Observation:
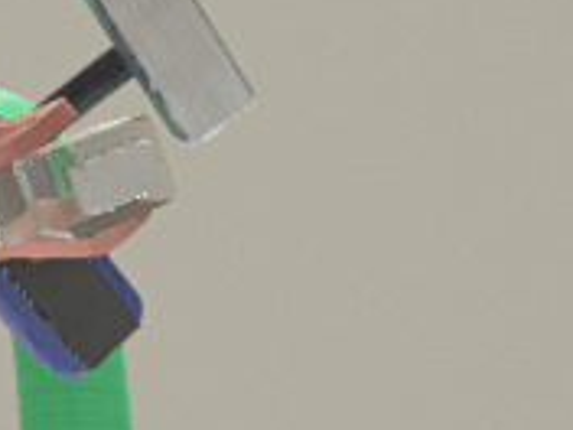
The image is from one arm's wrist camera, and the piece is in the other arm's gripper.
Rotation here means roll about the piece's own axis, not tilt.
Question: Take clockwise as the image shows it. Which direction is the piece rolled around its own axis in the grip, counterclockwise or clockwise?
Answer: clockwise

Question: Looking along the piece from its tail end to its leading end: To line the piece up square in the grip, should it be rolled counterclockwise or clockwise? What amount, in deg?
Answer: clockwise, 18°

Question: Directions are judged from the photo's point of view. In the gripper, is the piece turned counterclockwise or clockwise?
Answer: clockwise
